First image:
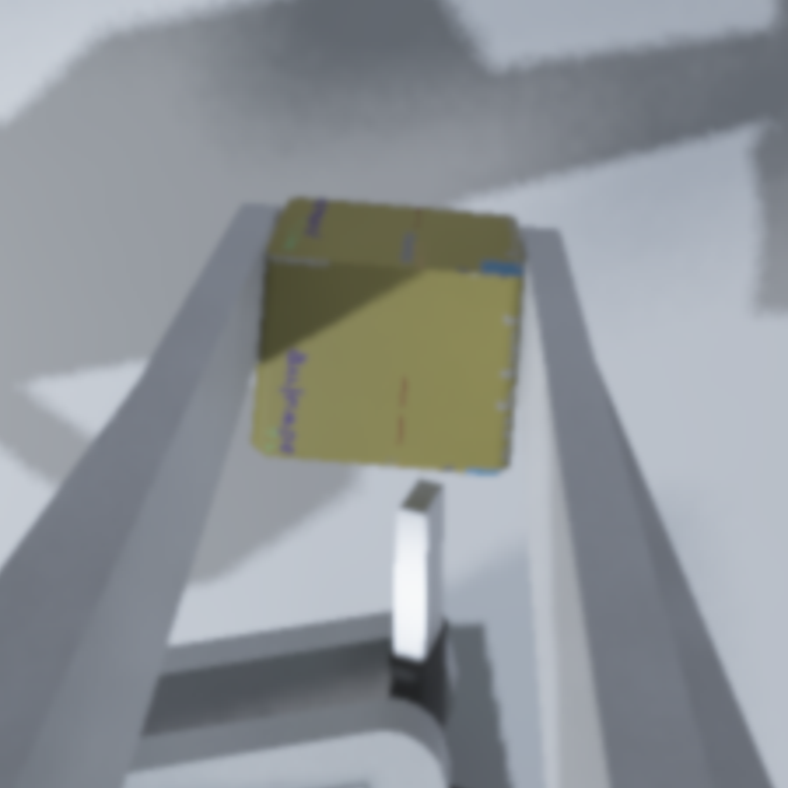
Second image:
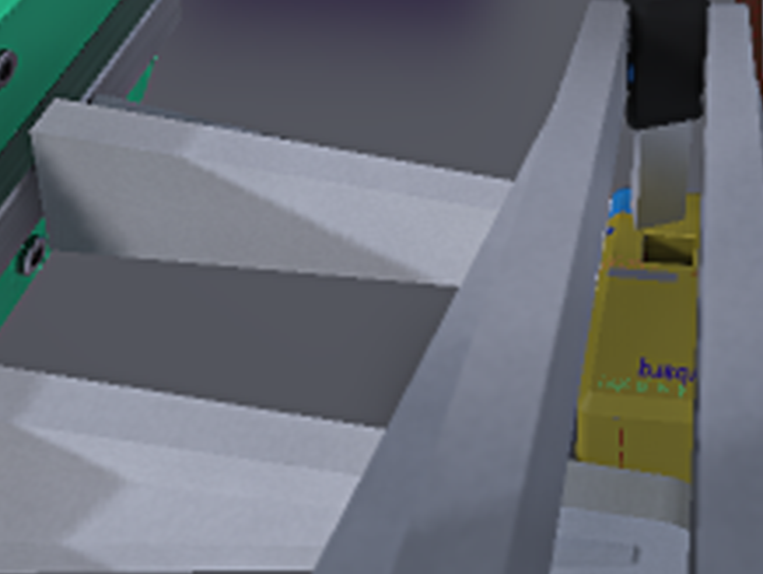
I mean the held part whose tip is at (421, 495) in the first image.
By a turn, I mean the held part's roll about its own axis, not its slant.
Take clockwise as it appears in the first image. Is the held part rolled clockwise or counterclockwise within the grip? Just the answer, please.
Clockwise

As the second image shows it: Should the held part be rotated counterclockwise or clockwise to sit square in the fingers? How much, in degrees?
Clockwise, 17°

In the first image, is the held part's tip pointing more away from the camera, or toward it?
Toward

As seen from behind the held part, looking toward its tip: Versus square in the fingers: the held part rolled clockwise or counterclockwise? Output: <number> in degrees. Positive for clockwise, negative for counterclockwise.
-17
